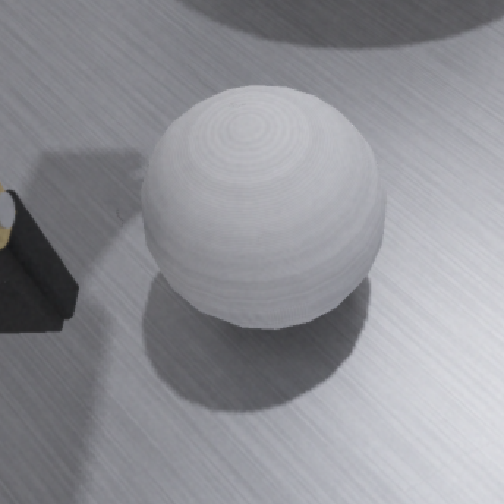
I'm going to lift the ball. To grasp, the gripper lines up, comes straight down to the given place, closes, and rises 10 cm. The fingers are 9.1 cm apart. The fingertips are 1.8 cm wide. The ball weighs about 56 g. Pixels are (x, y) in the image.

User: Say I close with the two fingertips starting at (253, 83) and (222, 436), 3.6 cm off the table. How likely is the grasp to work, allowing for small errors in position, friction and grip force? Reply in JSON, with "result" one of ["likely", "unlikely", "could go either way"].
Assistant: {"result": "could go either way"}
